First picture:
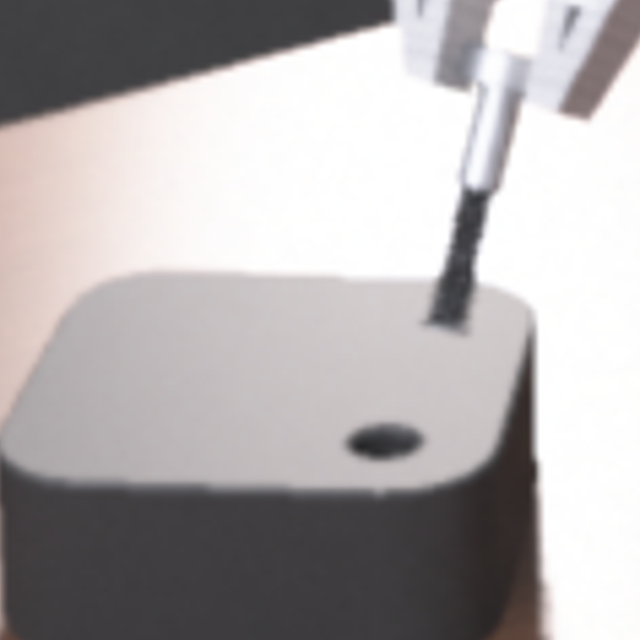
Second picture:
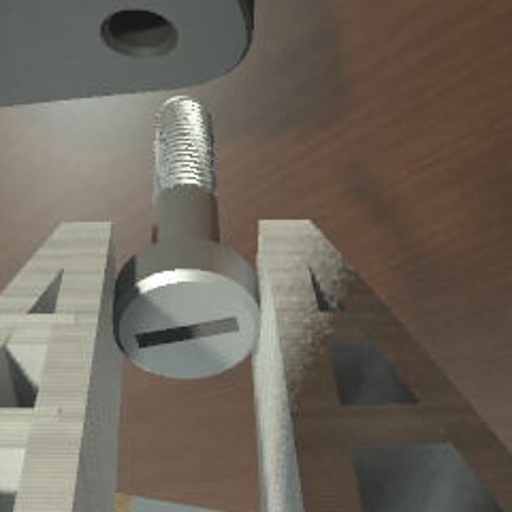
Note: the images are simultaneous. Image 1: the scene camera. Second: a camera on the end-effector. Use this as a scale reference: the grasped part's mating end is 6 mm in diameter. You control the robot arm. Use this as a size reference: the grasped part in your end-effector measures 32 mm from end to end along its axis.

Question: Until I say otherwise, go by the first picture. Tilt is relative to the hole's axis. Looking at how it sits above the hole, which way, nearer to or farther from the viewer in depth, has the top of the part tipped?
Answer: Away from the viewer
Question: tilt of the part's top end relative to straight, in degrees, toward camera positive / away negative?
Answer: -23°
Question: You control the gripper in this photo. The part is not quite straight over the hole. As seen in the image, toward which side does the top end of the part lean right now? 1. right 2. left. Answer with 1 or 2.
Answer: 1
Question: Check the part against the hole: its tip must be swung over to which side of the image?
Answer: Right
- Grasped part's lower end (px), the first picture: [443, 330]
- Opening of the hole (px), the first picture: [384, 441]
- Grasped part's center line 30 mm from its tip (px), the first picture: [506, 70]
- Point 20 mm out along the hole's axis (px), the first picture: [380, 278]
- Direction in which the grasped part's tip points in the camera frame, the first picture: [-0.23, 0.95, -0.20]
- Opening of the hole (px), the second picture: [138, 34]
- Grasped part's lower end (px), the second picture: [184, 118]
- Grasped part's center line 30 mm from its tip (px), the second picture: [186, 312]
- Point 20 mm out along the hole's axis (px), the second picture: [117, 182]
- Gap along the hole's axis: 13 mm
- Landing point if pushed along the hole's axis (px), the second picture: [193, 22]
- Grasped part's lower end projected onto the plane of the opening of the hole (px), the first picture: [446, 439]
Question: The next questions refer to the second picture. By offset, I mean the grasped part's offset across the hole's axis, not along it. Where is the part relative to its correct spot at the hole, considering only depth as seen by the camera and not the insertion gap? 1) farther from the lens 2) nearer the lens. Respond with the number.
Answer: 2
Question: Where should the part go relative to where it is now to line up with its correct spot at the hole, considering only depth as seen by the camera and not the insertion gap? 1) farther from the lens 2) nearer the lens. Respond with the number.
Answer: 1
